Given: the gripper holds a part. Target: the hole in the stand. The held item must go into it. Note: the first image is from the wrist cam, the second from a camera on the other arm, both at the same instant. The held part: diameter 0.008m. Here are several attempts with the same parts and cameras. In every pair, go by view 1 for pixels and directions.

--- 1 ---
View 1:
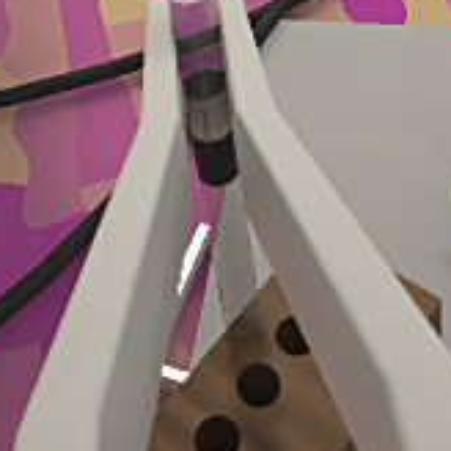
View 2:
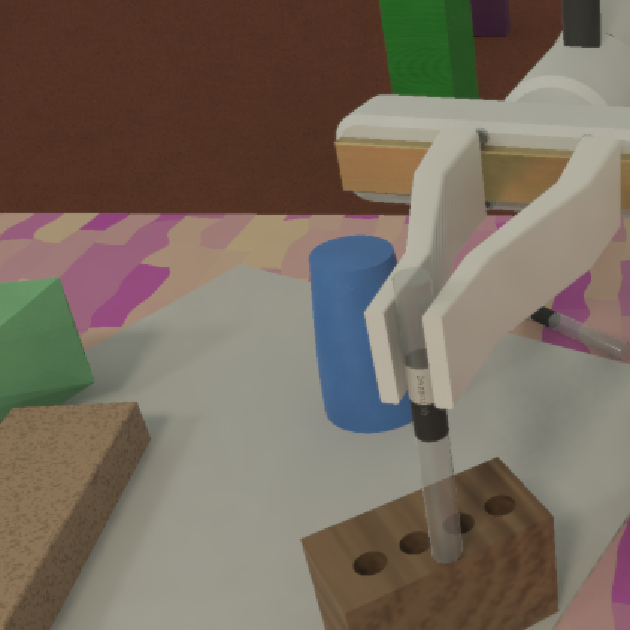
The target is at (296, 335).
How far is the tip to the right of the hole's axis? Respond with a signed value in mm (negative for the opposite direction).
-10.7

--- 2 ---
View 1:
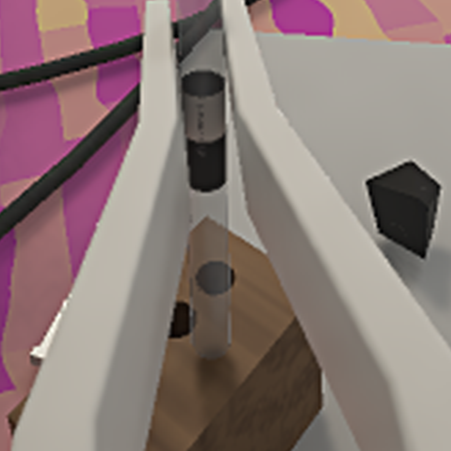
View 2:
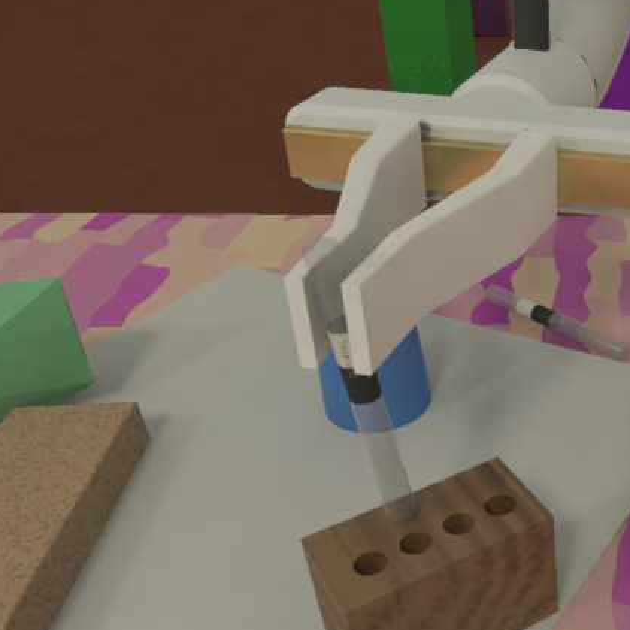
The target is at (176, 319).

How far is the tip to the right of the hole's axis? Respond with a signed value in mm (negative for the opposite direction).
6.7

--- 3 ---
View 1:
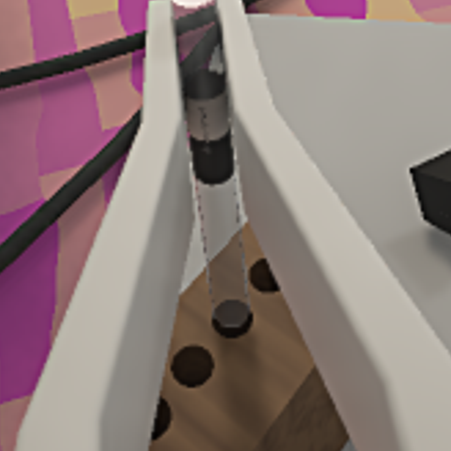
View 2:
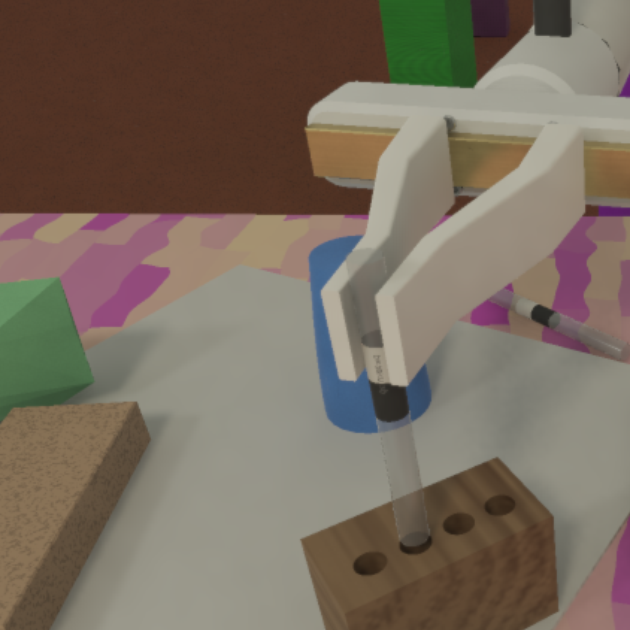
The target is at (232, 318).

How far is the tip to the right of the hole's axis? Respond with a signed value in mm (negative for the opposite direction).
0.0

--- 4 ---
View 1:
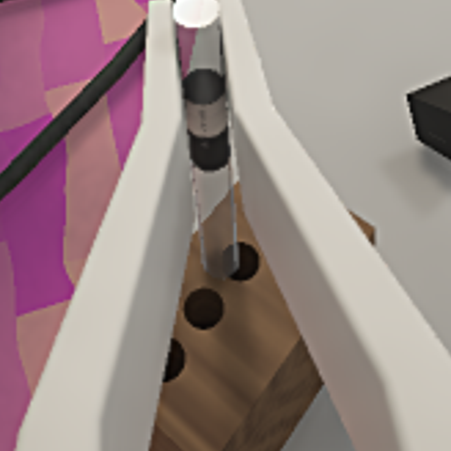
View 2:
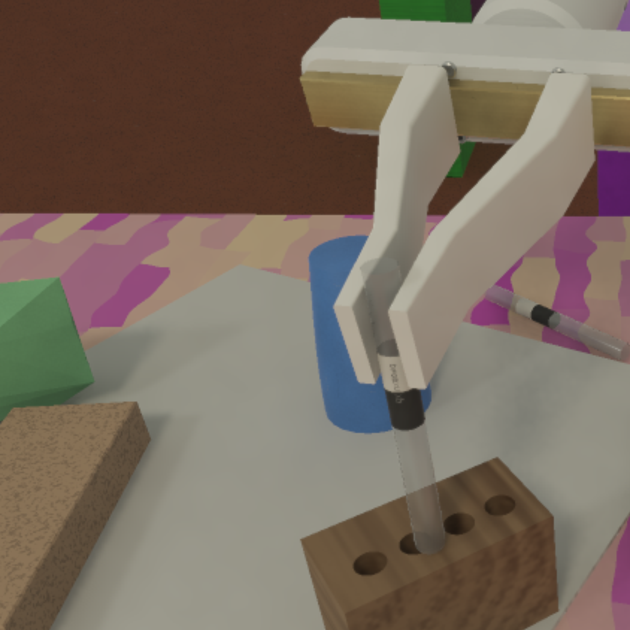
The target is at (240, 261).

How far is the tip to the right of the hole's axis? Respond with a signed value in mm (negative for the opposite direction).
-4.4

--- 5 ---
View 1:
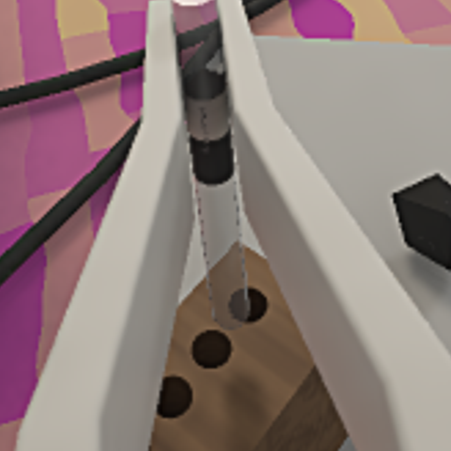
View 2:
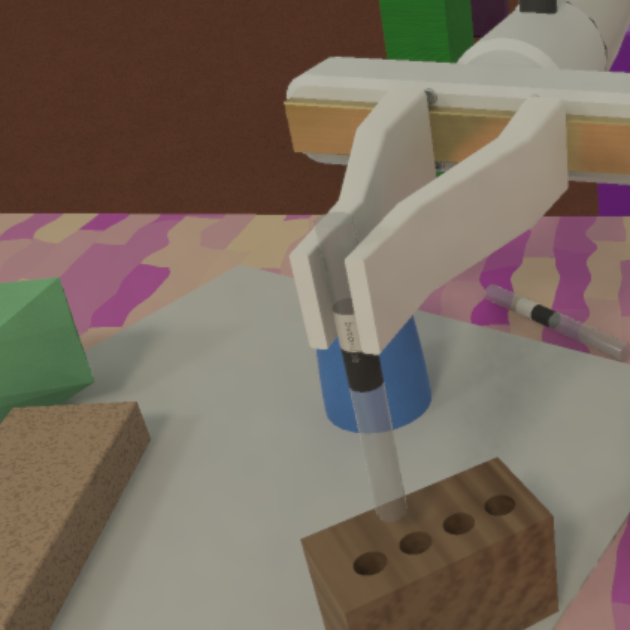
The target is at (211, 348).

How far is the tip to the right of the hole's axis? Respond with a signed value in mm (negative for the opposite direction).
5.0

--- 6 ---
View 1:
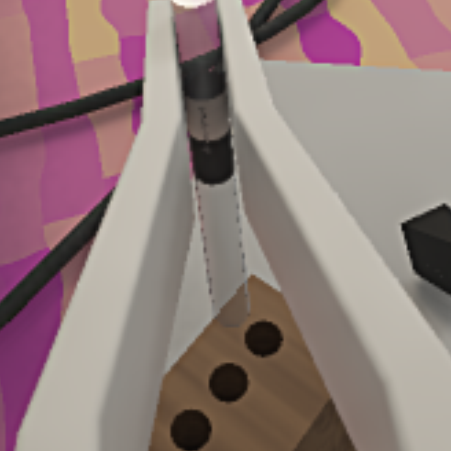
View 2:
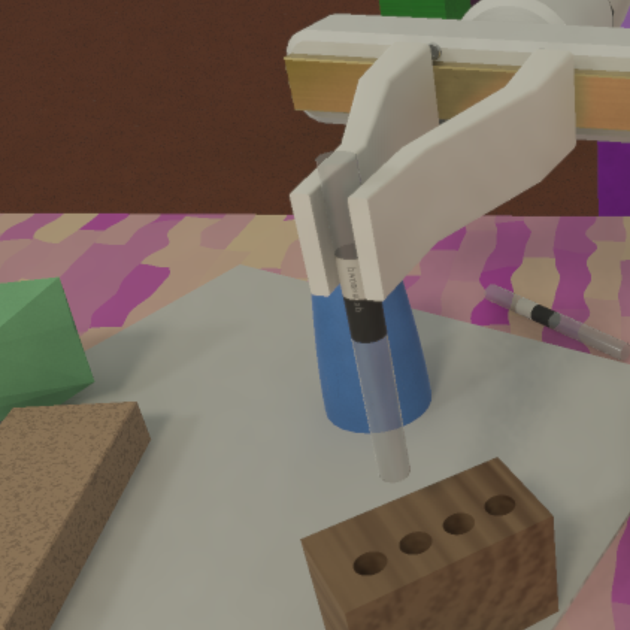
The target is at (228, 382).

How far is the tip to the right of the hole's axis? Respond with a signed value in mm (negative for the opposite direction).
2.4
